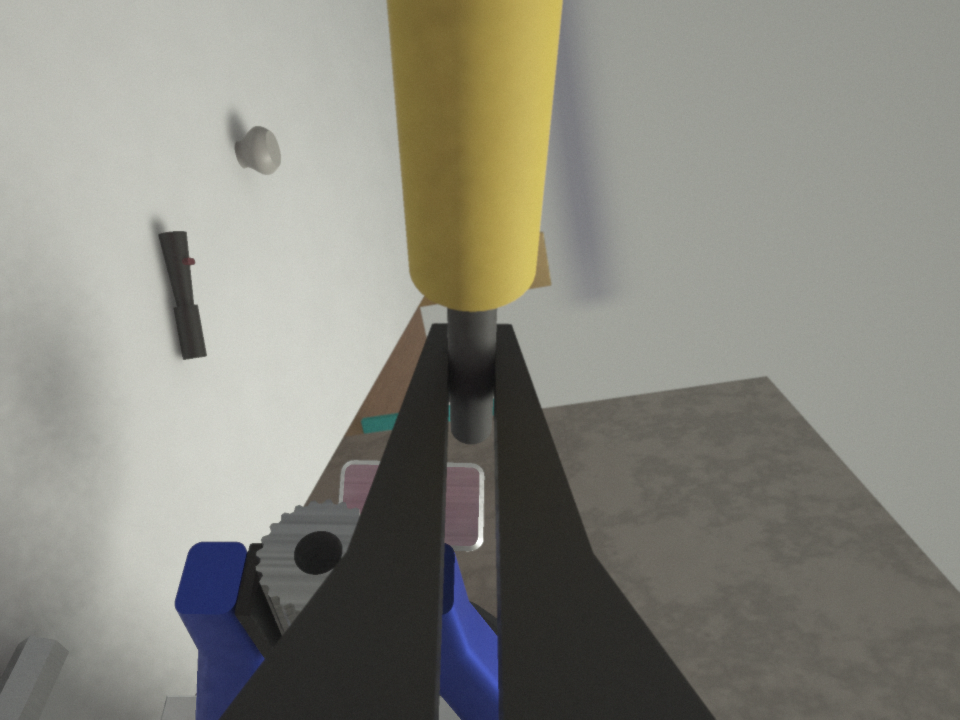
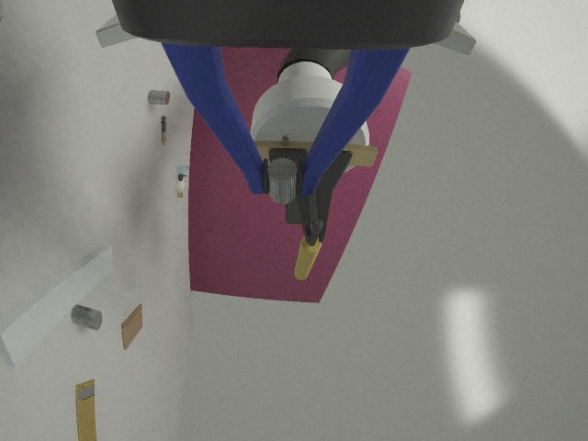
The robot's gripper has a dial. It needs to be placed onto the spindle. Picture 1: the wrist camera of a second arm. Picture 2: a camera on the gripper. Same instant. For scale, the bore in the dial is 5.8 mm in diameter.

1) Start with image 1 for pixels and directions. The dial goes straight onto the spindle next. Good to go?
No. Swing the dial's tail end 2.4° farther from the camera, pivoting on its leading end. Shift the dial 21.0 mm right and 12.9 mm farther from the camera. Then slide it straight on.
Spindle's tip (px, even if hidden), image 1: (471, 431)
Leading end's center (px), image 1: (318, 552)
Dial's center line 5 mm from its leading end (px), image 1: (323, 571)
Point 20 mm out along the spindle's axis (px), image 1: (470, 504)
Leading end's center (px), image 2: (282, 192)
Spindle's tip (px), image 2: (317, 222)
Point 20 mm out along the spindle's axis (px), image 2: (324, 204)
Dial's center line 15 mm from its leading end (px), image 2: (282, 175)
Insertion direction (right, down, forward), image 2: [-0.02, 0.42, 0.91]
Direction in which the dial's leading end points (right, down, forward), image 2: [0.00, 0.46, 0.89]
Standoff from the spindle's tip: 1.3 mm
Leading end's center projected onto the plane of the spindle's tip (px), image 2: (282, 193)
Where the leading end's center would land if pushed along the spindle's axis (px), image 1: (316, 547)
